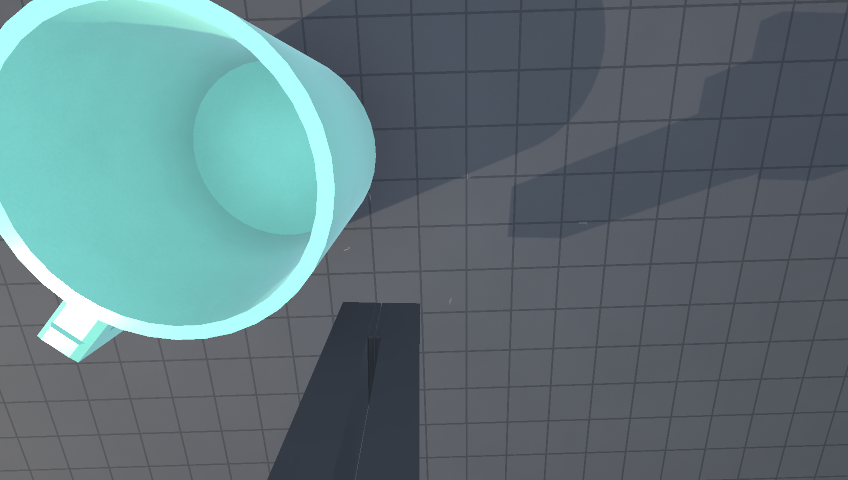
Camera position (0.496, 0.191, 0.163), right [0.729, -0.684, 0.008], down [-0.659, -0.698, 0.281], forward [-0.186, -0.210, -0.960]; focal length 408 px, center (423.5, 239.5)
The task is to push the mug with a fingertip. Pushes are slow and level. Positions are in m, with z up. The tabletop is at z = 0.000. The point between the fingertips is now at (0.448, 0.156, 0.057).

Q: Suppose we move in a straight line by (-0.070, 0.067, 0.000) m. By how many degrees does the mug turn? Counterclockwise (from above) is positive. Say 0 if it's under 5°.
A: -18

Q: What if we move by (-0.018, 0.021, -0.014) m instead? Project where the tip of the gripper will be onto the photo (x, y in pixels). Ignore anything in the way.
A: (299, 303)

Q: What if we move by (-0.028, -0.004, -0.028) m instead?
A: (342, 349)

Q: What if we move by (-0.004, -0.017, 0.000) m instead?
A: (412, 379)

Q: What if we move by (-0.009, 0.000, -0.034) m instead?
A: (372, 302)

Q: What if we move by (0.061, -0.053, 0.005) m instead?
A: (670, 329)

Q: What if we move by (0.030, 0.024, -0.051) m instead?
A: (404, 179)
